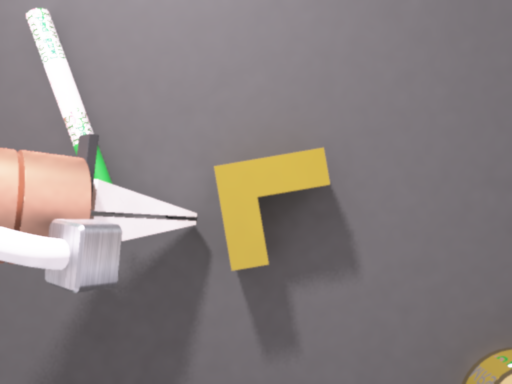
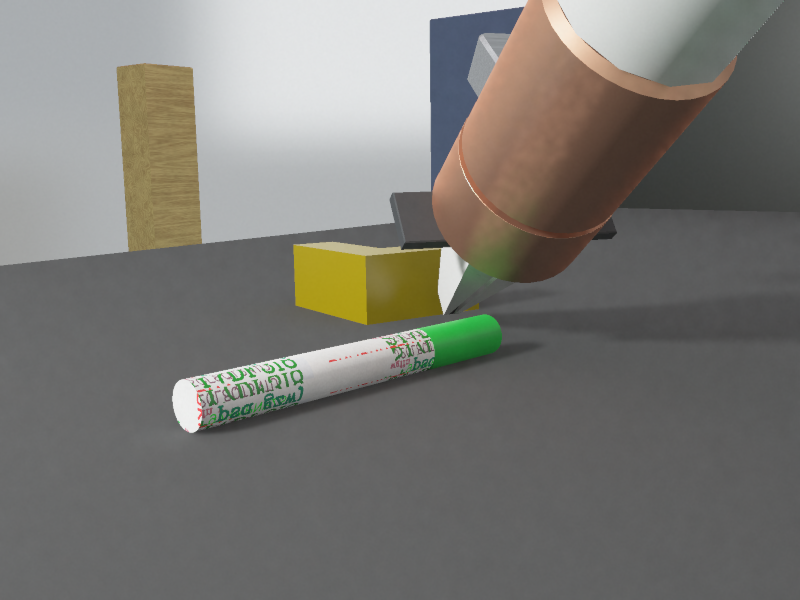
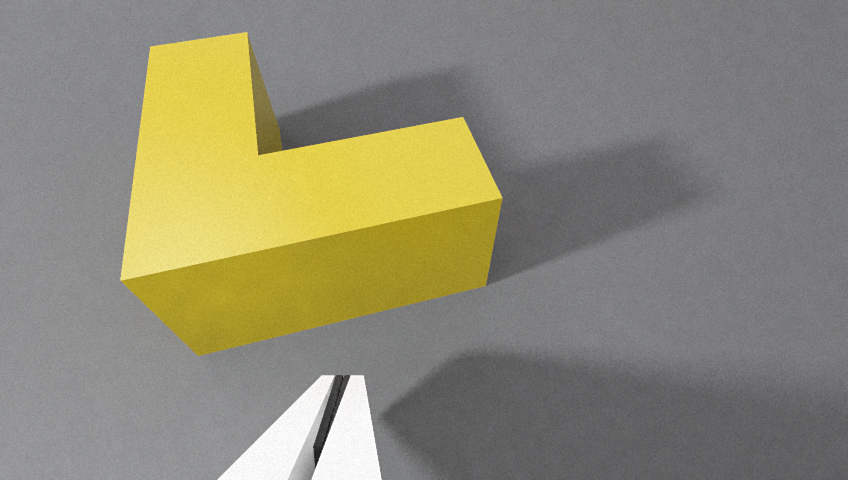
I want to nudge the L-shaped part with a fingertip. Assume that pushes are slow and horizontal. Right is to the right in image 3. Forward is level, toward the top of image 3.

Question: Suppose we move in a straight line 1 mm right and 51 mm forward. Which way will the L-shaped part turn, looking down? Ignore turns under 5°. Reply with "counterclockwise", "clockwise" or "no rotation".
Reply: counterclockwise

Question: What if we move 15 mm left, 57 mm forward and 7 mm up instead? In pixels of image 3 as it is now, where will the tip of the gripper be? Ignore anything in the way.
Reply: (304, 165)
